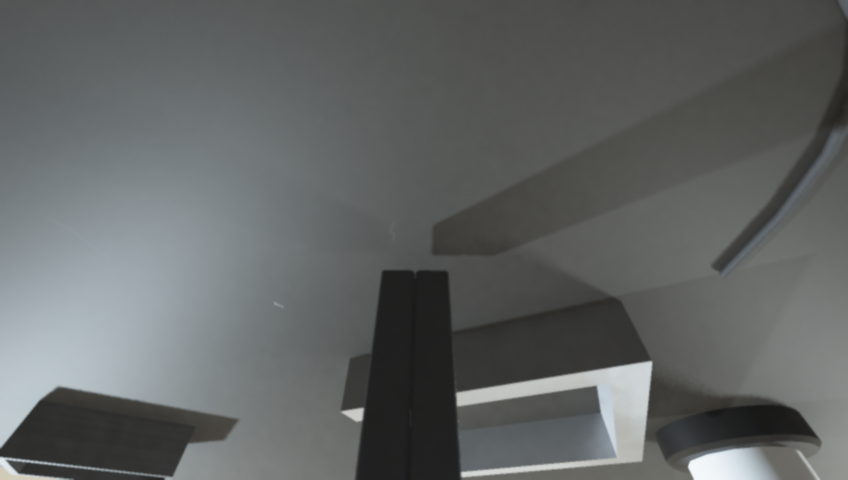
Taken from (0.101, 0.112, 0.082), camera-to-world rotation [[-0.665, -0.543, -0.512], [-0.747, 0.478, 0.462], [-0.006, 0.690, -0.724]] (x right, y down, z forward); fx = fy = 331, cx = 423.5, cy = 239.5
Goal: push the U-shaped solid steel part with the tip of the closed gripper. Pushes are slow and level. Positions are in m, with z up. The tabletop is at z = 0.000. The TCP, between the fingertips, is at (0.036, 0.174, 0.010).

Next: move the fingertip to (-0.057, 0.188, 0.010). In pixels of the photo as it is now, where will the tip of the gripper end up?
(518, 381)

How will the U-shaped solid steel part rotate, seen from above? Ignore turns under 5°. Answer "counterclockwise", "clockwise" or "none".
none

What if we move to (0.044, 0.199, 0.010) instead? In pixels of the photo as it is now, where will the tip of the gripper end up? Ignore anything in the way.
(352, 301)

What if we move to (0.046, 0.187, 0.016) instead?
(366, 299)

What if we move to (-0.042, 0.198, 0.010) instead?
(487, 377)

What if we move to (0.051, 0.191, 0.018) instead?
(346, 304)

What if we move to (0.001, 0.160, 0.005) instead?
(502, 301)
